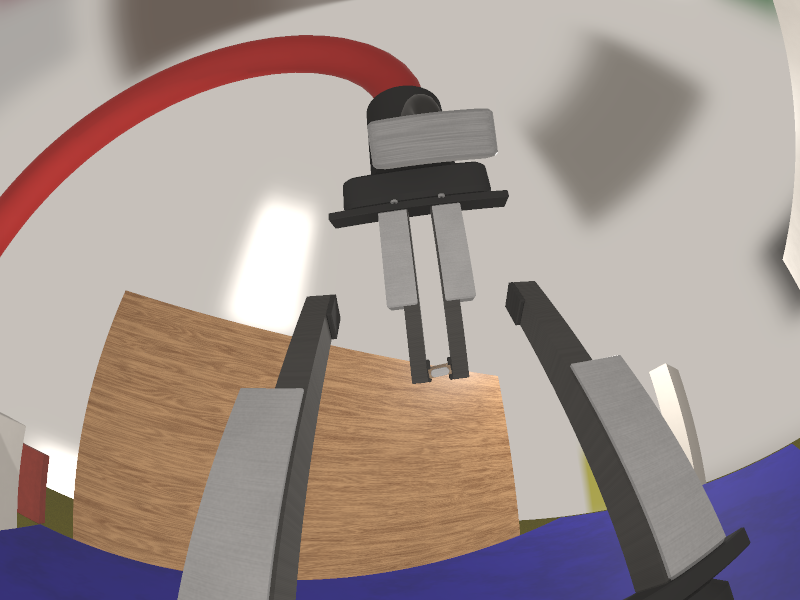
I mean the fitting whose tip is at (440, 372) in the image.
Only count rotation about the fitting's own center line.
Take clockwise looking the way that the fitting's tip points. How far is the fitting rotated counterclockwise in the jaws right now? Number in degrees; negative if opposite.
-6
